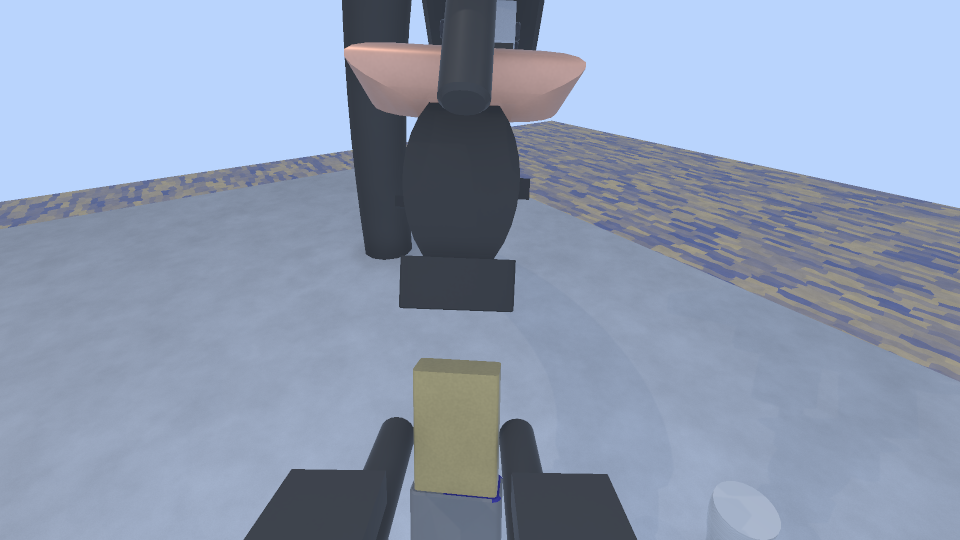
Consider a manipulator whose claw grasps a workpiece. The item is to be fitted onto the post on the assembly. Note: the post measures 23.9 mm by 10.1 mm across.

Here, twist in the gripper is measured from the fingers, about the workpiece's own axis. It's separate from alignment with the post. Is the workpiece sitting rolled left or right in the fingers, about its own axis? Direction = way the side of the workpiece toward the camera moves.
Right
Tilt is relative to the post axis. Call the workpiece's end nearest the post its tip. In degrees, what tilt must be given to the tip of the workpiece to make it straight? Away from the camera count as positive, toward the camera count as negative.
+7°
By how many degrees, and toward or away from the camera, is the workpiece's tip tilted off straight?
7 degrees, toward the camera.
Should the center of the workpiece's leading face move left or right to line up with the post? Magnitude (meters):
0.0004 m right
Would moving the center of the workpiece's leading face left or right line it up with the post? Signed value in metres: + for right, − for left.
+0.0004
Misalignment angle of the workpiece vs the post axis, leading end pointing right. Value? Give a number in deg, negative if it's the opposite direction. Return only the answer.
-2
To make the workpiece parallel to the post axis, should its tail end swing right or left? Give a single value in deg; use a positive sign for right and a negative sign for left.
-2
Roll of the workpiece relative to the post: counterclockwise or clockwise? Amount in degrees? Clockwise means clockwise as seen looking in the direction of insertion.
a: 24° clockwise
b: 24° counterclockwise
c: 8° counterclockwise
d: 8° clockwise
c
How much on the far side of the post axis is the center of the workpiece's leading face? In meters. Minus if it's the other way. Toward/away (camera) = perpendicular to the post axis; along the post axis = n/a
-0.0038
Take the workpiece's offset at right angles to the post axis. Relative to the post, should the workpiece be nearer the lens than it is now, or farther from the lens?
Farther
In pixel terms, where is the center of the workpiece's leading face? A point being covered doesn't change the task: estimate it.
x=456, y=306
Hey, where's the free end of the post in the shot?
x=457, y=366
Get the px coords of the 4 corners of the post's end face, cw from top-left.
x=421, y=357, x=501, y=362, x=499, y=376, x=411, y=370
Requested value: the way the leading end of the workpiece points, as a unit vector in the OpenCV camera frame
[-0.04, 1.00, 0.04]
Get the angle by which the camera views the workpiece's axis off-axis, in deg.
83
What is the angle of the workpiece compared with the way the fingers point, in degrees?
17
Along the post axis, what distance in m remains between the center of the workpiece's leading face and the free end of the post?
0.0182 m
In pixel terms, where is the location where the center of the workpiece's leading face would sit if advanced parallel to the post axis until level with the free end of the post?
x=456, y=371
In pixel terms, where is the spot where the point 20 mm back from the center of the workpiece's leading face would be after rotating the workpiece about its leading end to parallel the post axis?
x=457, y=231
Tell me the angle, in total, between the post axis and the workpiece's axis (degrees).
7
